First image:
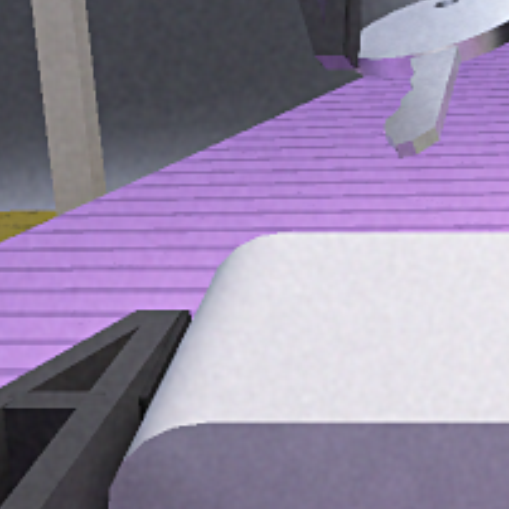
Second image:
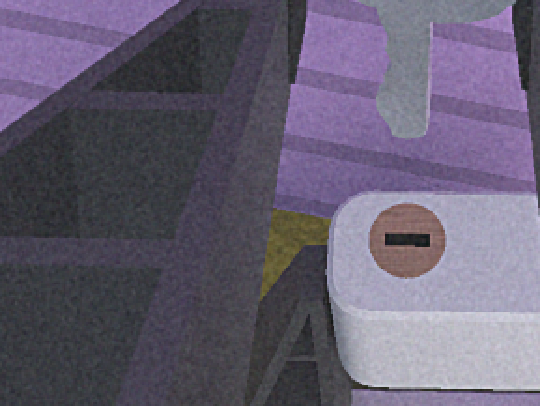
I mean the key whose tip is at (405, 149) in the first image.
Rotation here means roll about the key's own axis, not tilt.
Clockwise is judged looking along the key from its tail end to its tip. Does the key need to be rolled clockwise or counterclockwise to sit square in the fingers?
counterclockwise
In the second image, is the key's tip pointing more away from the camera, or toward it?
away
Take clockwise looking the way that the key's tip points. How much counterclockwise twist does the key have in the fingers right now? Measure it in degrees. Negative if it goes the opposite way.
-15
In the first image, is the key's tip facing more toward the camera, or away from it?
toward
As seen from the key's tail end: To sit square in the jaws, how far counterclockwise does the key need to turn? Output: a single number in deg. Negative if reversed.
15
